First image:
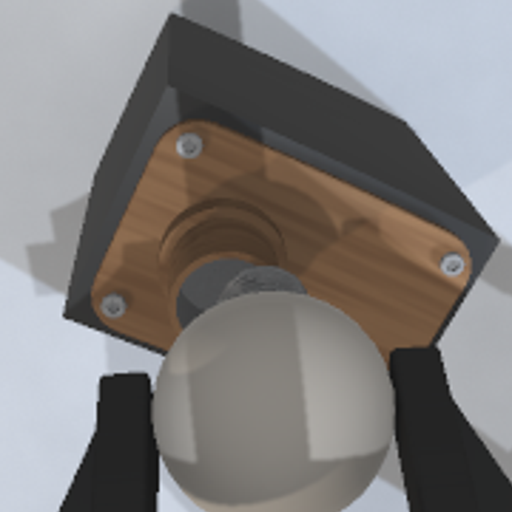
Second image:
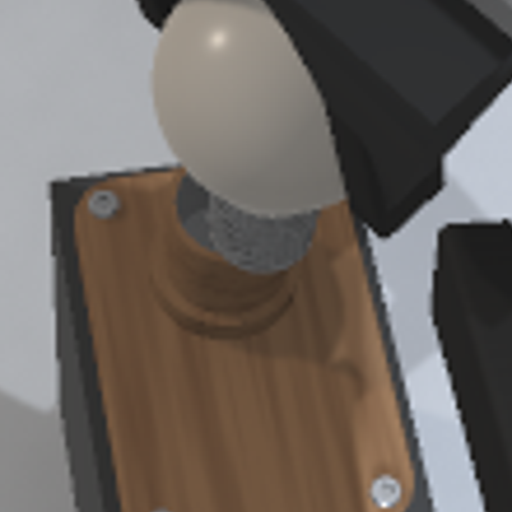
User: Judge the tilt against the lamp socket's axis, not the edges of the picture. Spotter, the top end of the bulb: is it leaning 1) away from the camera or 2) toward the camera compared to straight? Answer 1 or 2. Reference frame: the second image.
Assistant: 1
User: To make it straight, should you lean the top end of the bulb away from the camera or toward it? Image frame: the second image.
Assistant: toward
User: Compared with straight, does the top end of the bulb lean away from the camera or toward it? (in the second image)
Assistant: away
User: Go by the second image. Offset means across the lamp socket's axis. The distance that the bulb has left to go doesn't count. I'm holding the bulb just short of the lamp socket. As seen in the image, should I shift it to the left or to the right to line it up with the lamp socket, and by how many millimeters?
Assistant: To the left, 4.7 mm
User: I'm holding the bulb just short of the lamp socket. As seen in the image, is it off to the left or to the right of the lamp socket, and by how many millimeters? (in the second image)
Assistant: To the right, 4.7 mm
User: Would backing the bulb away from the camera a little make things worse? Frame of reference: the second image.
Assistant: No
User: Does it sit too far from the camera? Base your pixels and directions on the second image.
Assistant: No.
